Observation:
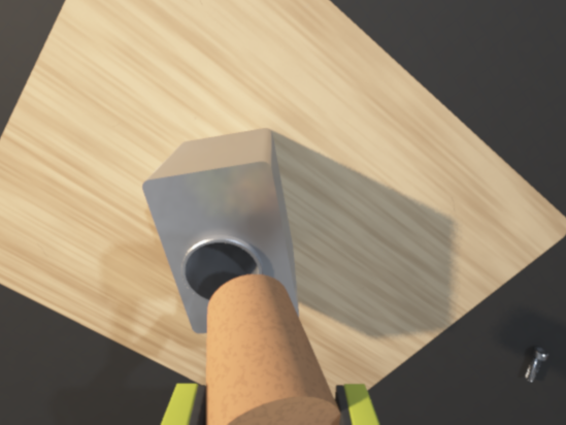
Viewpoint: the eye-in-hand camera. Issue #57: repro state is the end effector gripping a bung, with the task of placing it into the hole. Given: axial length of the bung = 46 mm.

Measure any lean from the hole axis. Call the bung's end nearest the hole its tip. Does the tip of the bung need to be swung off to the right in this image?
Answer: Yes.

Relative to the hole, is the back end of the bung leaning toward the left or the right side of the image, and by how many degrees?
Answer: Toward the right side, 13.4 degrees

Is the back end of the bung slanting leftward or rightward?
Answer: It slants rightward.

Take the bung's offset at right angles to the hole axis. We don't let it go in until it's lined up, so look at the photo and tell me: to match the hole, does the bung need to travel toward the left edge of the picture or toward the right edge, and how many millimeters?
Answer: Toward the left edge, 13.5 mm

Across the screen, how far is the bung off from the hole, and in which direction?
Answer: 13.5 mm to the right

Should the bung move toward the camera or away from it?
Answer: away

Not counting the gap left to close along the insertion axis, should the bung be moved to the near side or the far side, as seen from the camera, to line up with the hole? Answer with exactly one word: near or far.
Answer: far

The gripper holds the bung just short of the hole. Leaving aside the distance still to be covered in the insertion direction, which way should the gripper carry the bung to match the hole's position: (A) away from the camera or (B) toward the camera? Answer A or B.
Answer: A
